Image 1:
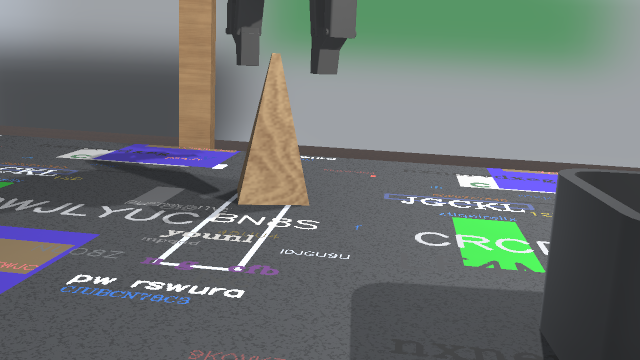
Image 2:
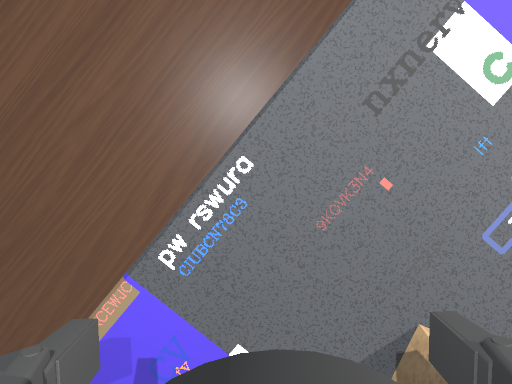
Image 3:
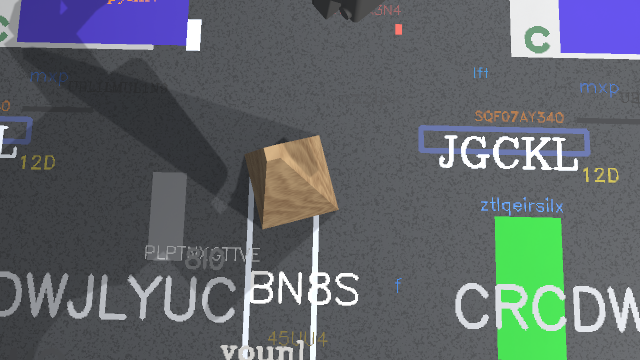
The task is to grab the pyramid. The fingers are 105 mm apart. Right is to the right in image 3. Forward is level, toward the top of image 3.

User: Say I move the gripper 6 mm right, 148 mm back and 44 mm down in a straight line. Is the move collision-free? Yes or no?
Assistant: Yes
